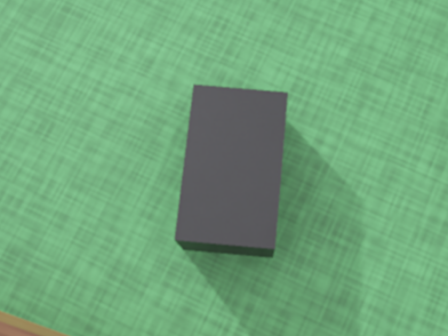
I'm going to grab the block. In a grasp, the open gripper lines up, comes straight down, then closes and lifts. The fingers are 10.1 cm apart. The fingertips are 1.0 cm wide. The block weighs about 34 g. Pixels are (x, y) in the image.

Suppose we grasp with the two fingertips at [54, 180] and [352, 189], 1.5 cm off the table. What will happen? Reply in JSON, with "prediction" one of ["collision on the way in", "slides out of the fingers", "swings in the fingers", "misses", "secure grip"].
{"prediction": "secure grip"}
